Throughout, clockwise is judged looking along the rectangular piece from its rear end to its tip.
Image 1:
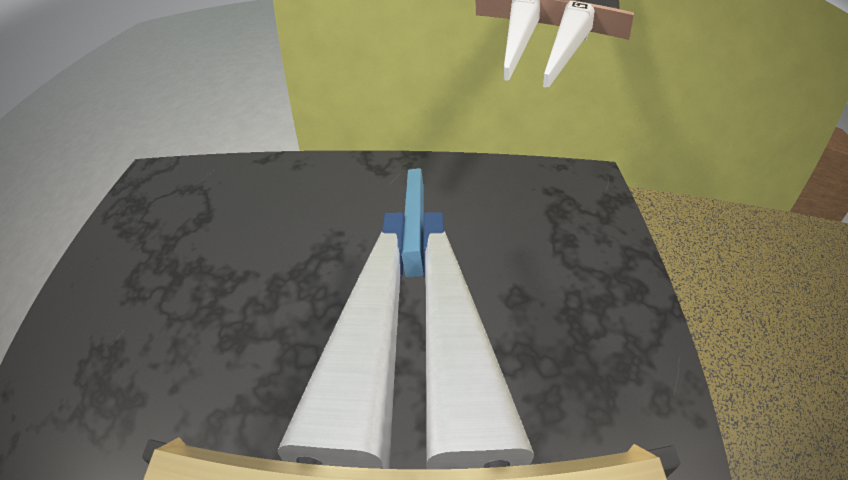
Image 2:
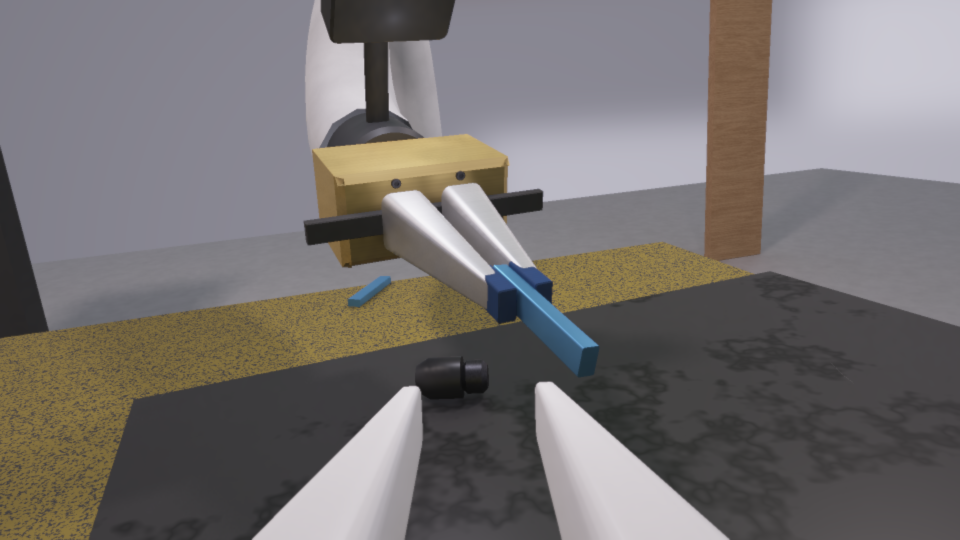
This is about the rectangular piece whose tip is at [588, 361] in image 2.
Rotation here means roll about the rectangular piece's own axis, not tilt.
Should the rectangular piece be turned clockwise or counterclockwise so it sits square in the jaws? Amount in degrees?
clockwise, 7°
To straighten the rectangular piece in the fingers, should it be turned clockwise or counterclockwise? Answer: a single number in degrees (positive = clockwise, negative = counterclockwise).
7
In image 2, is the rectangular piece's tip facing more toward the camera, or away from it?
toward
